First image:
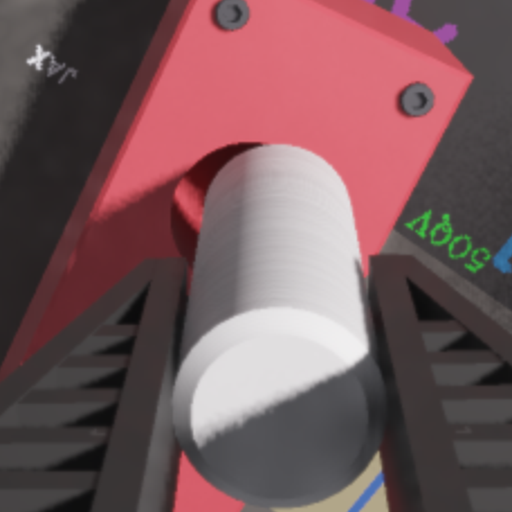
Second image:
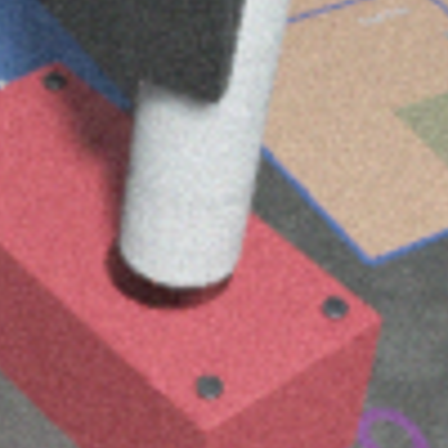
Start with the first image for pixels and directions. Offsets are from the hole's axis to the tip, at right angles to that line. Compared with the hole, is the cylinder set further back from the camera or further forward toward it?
Further forward

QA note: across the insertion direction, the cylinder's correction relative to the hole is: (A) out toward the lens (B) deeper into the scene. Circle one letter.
B

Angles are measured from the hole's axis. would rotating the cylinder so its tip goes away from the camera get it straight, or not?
no

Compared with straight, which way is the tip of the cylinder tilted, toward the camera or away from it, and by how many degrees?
Away from the camera, 2.8°

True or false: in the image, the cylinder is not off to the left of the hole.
True

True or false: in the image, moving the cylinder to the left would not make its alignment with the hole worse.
True

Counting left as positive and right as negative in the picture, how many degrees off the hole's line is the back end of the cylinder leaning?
3.3°

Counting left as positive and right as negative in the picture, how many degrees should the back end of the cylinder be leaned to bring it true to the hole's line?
-3.3°

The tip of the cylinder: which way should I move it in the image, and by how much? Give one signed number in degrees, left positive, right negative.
3.3°
